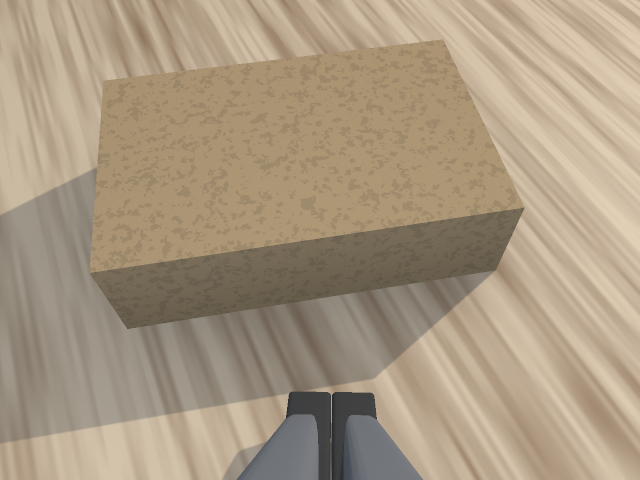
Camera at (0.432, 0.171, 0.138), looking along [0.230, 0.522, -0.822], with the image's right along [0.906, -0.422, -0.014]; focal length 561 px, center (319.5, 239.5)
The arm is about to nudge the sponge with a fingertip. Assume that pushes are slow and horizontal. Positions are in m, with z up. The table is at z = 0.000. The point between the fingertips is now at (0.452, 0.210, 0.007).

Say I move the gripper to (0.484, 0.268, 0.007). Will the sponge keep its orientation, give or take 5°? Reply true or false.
false

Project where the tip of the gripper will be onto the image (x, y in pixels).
(346, 188)

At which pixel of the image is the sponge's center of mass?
(296, 173)

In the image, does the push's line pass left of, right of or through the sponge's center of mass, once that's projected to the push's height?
Right of it

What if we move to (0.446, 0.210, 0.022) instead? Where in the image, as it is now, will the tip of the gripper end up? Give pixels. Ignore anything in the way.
(306, 392)
